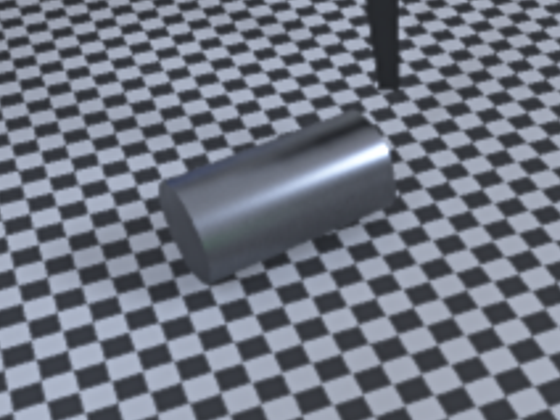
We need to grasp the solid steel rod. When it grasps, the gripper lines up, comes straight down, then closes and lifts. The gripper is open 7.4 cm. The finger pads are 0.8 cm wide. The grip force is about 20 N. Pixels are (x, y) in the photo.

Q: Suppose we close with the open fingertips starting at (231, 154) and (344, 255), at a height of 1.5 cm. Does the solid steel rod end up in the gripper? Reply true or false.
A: true
